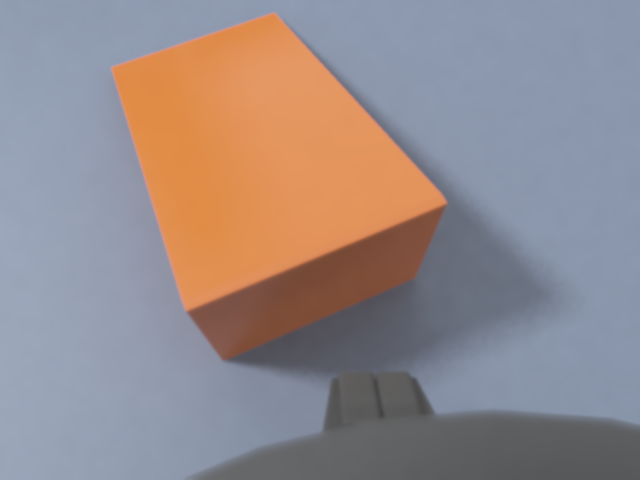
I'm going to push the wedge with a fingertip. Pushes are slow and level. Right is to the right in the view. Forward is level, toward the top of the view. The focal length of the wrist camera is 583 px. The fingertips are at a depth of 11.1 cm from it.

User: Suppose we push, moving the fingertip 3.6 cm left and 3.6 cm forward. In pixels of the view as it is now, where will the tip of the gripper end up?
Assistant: (198, 229)

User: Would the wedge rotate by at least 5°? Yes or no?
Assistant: Yes

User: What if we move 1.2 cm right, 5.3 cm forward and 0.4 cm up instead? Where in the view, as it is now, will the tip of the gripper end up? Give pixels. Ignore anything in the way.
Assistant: (421, 149)

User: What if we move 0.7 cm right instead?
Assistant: (408, 399)
